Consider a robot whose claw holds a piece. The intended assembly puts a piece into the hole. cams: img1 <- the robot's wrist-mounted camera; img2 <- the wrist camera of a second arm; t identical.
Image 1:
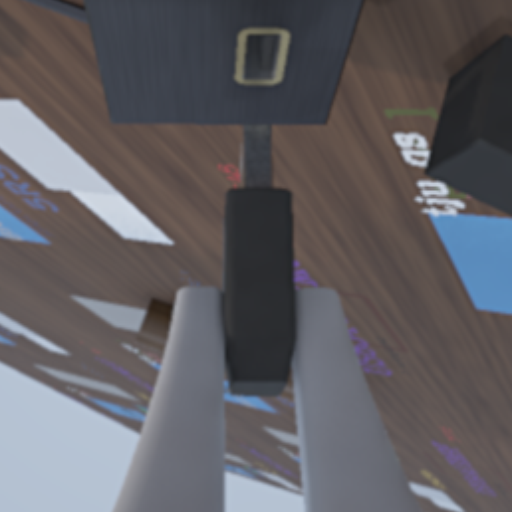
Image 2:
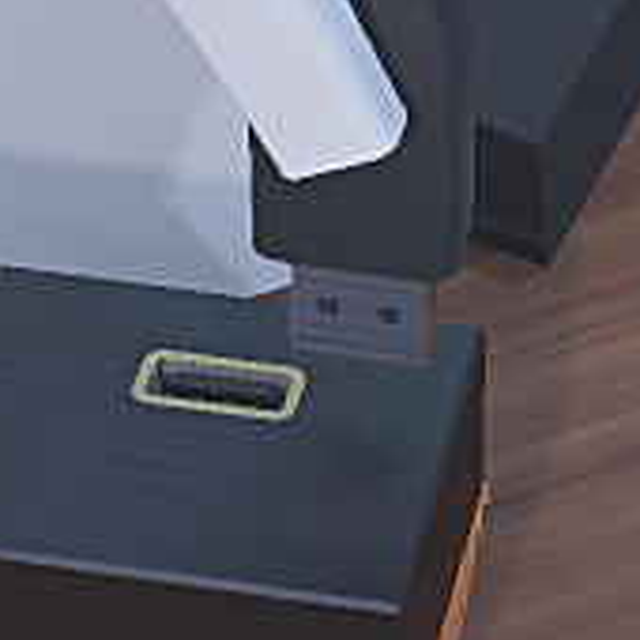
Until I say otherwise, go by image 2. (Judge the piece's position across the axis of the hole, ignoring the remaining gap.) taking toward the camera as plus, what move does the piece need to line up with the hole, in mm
-4 mm
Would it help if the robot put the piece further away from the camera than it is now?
Yes
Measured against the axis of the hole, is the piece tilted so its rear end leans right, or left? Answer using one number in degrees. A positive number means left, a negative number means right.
0
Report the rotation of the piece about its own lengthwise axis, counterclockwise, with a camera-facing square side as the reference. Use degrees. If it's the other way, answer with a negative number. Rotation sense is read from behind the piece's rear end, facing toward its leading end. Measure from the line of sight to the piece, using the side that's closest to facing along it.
-12
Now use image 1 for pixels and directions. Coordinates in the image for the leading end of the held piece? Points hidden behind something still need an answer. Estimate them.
(255, 140)
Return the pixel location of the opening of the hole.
(261, 57)
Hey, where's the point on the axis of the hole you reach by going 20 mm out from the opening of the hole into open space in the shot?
(264, 177)
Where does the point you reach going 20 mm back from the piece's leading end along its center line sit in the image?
(256, 256)
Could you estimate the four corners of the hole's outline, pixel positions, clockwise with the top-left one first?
(246, 33), (282, 33), (274, 80), (242, 79)
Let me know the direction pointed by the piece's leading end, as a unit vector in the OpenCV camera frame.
[0.01, -0.93, 0.38]
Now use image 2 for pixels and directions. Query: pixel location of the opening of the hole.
(219, 385)
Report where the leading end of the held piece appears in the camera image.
(364, 344)
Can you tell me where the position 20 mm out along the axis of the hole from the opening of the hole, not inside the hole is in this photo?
(209, 208)
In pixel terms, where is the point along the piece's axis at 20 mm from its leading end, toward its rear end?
(363, 164)
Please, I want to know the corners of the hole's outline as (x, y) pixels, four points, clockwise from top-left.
(157, 357), (294, 376), (281, 412), (142, 394)
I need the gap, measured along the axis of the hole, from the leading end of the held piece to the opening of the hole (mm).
7 mm
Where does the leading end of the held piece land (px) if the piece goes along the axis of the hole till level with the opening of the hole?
(365, 406)
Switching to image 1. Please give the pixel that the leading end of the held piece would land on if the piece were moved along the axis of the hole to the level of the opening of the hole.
(254, 102)
